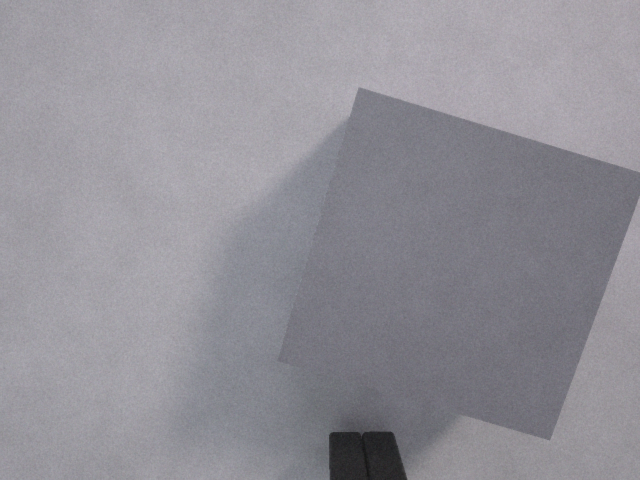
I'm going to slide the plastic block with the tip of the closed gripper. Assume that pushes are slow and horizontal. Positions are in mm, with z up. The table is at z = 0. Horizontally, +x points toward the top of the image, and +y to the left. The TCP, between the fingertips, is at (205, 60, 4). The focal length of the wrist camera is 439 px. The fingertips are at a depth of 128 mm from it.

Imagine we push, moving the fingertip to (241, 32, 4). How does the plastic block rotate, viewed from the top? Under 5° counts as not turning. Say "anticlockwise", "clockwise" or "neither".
anticlockwise

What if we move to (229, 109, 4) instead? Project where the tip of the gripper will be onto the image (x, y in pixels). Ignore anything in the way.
(192, 380)
